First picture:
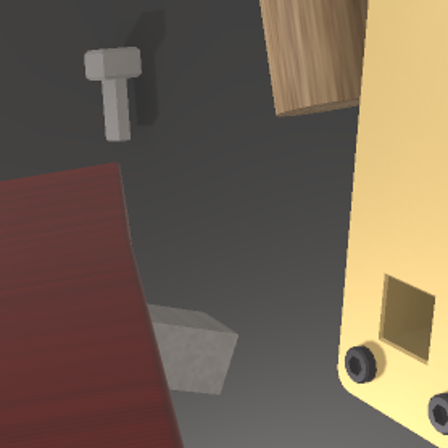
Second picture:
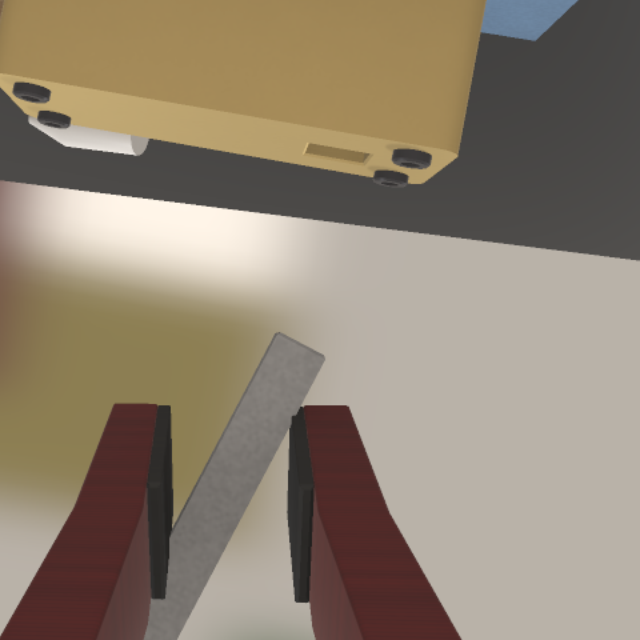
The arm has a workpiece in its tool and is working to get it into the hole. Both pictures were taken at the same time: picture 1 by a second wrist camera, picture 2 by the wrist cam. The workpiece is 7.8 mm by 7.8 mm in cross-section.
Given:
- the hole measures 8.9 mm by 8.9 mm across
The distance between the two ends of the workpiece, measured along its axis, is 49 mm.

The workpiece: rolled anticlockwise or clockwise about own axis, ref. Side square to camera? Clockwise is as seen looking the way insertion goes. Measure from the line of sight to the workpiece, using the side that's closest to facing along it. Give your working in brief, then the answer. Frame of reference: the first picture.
Across its tip, its midline runs from (206, 379) to (223, 326)
Square to the camera, that would run from (211, 381) to (218, 325)
So it's rolled about 17° clockwise
Answer: clockwise

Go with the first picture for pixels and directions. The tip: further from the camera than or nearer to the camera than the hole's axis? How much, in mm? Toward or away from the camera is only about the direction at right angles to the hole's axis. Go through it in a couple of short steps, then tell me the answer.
The first picture: tip at (215, 353), hole at (405, 318)
The second picture: tip at (301, 343), hole at (336, 154)
Let g be the gap along the axis, d the offset away from the first picture's camera, and s the offset downward in the first picture
s ≈ -0.7 mm
In the first picture it looks 22.7 mm out along the axis: 0.77 g + 0.64 d = 22.7
In the second picture it looks 28.0 mm out along the axis: 0.98 g + 0.18 d - 0.08 s = 28.0
Solving: g = 28.2 mm, d = 1.5 mm
Answer: 1.5 mm further

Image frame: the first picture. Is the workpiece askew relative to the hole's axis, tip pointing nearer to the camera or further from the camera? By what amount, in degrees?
7 deg further

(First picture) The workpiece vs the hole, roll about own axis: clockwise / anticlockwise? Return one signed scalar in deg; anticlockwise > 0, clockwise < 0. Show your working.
Across its tip, its midline runs from (206, 379) to (223, 326)
Matched to the hole, that would run from (206, 379) to (223, 326)
So it's rolled about 0°
Answer: 0
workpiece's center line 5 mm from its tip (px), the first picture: (181, 348)
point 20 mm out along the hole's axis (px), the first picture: (278, 345)
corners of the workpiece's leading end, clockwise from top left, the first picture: (208, 317), (238, 336), (221, 390), (192, 368)
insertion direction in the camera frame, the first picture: [0.91, -0.16, 0.39]
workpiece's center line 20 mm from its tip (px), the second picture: (238, 462)
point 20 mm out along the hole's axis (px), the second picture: (311, 288)
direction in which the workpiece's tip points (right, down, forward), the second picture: [0.47, -0.88, -0.02]
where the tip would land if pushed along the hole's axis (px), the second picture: (335, 156)
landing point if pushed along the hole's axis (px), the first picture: (398, 315)

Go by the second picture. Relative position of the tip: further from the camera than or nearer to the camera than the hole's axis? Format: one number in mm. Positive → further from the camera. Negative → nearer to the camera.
1.5
